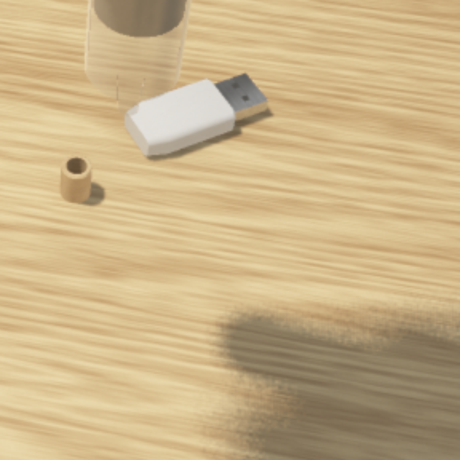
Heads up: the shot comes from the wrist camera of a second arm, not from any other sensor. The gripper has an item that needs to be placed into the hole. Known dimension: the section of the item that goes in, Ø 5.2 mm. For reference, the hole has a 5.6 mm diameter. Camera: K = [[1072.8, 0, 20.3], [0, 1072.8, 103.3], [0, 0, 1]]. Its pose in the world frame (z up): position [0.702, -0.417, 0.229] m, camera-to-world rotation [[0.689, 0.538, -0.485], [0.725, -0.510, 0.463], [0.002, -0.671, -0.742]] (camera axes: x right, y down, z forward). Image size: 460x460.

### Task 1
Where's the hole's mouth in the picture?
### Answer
[76, 165]
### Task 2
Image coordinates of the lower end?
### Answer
[127, 108]
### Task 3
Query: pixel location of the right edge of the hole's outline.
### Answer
[87, 166]
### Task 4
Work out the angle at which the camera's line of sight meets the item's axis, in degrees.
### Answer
42°
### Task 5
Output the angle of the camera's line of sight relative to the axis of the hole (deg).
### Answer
39°
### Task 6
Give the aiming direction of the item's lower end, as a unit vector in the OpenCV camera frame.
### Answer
[0.00, 0.67, 0.74]
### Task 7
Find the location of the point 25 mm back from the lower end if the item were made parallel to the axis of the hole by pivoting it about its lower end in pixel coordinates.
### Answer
[138, 14]
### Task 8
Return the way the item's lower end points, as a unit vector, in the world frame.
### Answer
[0.00, 0.00, -1.00]
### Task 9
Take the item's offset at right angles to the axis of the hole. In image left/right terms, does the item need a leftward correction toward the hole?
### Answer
Yes
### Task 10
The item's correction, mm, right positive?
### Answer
-10.2 mm
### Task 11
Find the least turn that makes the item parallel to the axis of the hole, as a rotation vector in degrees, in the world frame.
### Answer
[0, 0, 0]
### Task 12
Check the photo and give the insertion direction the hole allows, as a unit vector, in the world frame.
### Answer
[0.00, 0.00, -1.00]
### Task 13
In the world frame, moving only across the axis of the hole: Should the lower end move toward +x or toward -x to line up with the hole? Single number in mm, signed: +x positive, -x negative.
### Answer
-30.3
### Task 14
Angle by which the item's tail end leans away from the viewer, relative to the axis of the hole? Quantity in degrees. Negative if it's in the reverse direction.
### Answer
0
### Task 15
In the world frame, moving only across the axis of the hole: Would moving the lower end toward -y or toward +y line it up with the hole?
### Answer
+y
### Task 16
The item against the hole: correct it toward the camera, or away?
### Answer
away
